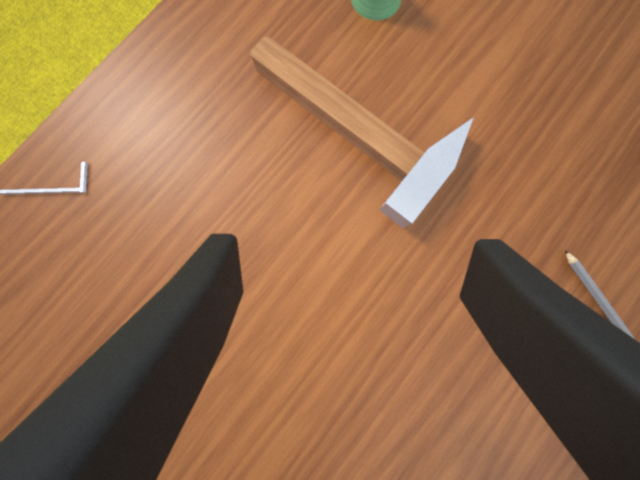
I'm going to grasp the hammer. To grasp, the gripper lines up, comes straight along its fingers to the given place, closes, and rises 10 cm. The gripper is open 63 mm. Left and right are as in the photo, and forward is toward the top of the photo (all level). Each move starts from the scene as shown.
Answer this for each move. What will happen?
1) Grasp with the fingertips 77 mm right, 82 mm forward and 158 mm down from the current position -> It slips out of the fingers as they lift.
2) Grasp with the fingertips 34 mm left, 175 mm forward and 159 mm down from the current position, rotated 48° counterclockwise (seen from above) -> It swings in the fingers, since they grip too far from its center of mass.
